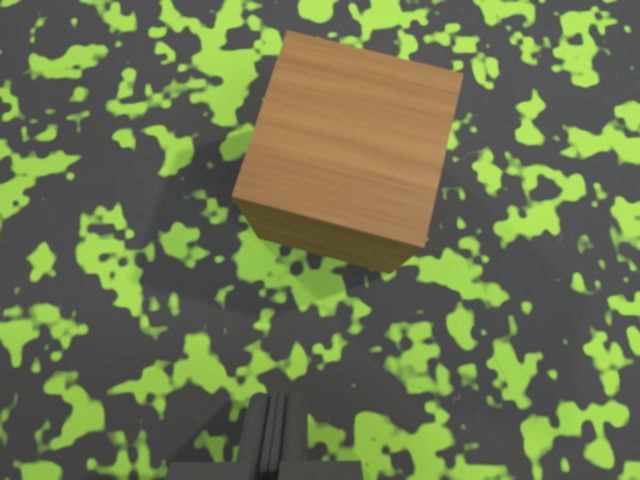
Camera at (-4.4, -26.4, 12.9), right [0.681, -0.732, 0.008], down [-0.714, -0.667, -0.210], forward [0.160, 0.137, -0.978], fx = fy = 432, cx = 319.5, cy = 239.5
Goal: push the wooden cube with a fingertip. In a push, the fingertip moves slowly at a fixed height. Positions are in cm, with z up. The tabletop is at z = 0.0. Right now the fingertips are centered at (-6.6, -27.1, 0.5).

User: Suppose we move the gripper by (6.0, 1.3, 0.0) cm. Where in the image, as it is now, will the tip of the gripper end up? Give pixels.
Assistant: (387, 222)

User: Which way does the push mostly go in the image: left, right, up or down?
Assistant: up

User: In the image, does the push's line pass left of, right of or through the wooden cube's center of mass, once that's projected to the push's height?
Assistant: Right of it

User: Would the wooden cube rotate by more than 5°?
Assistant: Yes.
